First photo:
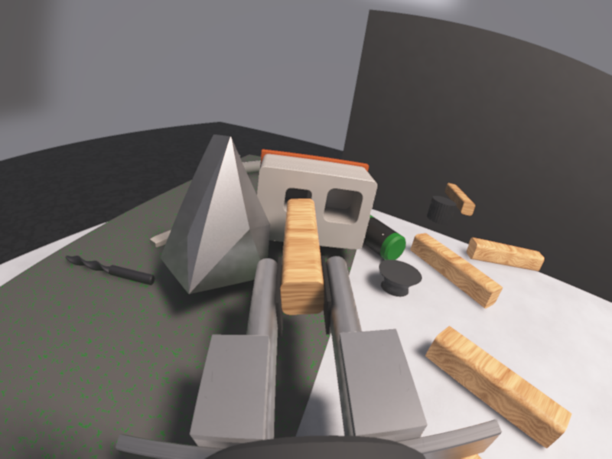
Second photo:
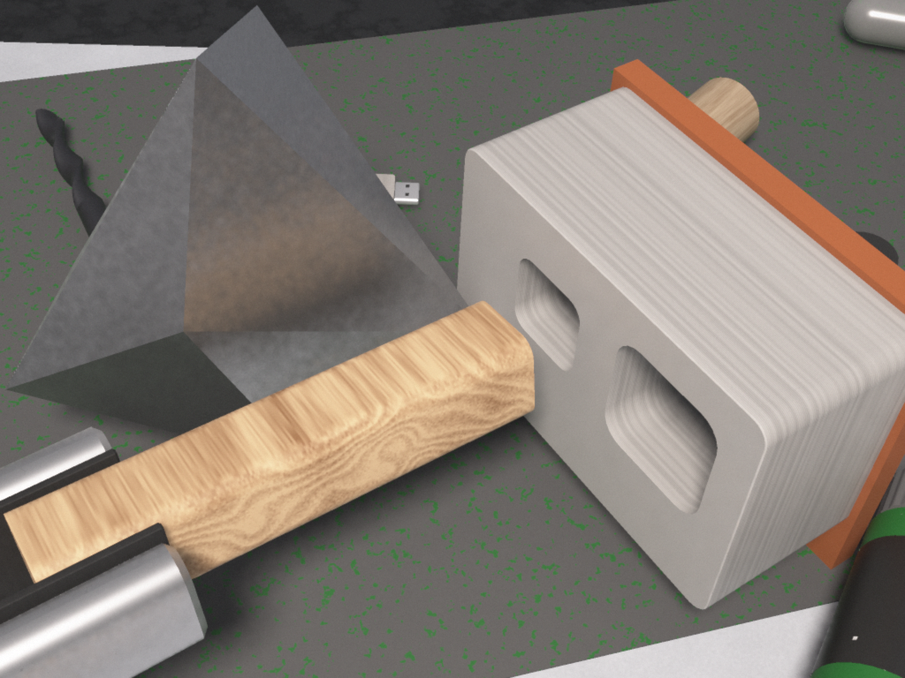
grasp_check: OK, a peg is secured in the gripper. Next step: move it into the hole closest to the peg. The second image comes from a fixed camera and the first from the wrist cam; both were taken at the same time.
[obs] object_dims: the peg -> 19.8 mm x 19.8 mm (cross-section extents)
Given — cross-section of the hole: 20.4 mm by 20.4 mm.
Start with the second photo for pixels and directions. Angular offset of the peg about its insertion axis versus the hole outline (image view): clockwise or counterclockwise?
counterclockwise
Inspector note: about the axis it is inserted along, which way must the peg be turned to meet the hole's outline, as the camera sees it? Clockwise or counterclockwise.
clockwise
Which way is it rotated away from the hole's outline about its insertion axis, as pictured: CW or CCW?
CCW
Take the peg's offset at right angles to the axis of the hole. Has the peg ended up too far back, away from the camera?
Yes
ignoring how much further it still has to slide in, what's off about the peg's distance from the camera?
it's too far
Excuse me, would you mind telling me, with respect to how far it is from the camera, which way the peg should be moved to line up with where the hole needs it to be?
Nearer the camera
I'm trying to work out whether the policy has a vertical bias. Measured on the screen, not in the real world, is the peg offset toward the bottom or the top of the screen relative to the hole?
Bottom
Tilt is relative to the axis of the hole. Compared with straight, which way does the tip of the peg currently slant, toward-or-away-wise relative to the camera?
Toward the camera
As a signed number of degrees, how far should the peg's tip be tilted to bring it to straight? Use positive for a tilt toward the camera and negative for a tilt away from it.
-1.7°
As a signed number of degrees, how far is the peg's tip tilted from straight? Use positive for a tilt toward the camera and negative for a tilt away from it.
+1.7°
